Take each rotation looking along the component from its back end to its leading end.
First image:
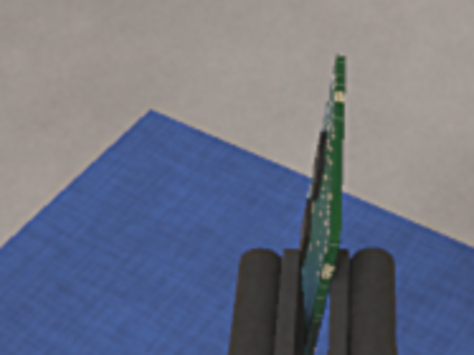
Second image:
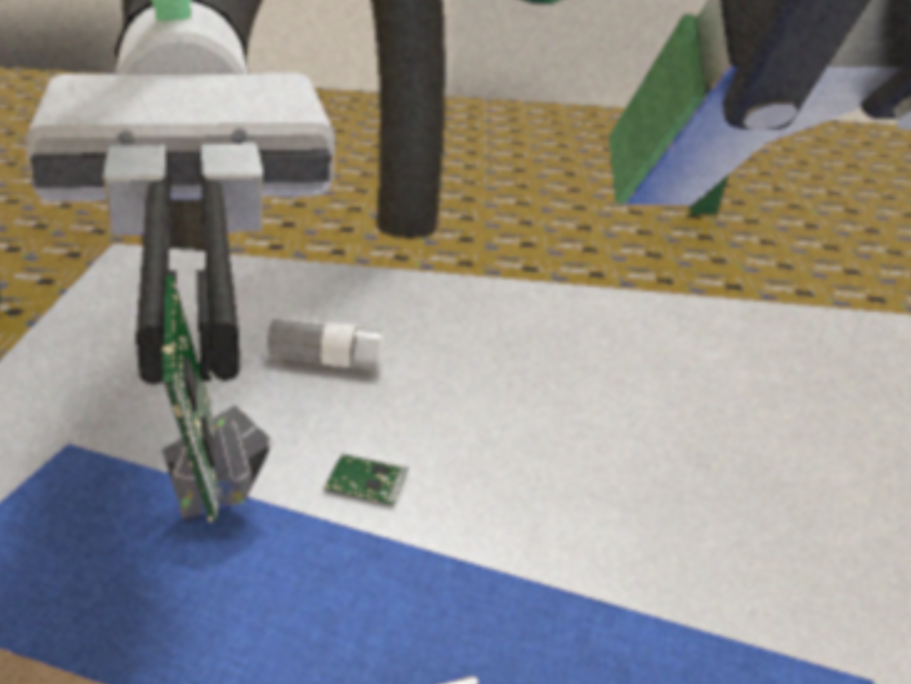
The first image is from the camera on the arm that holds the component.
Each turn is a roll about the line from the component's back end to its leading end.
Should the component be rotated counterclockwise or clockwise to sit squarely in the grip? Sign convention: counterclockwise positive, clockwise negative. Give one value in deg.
11
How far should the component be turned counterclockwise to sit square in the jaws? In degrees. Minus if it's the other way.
11
